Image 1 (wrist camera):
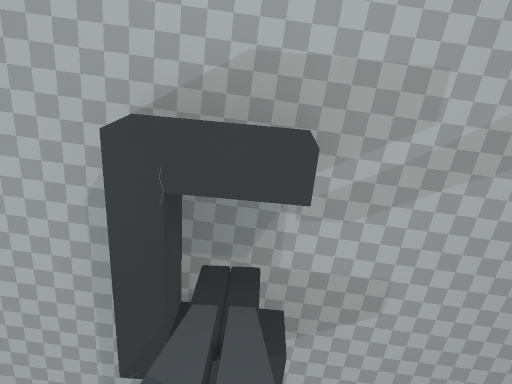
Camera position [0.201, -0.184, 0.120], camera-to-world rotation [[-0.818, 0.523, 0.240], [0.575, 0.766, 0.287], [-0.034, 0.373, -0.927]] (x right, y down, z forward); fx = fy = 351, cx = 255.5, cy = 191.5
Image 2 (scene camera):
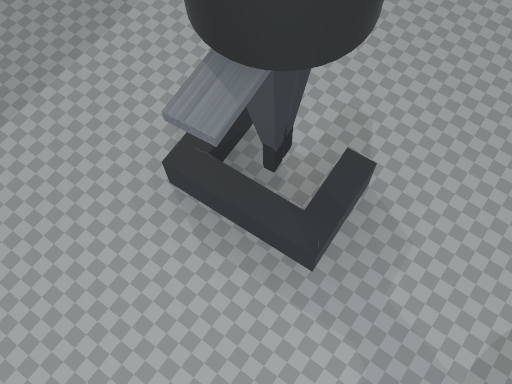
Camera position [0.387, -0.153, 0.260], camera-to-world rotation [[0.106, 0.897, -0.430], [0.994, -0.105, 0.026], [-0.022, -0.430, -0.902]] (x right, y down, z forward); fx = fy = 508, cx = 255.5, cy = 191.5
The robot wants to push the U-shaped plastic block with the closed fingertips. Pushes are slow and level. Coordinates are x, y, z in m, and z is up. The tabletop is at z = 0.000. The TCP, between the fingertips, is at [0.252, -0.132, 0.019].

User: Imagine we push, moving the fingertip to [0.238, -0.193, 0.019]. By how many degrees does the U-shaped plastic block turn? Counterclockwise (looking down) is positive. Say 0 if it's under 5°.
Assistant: 9

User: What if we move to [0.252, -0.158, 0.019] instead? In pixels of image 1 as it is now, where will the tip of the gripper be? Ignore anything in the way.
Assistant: [183, 218]

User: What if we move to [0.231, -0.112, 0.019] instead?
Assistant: [314, 286]

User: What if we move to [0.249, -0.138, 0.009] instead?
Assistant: [233, 242]

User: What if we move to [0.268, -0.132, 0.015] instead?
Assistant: [197, 288]

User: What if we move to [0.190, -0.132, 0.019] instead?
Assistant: [398, 176]
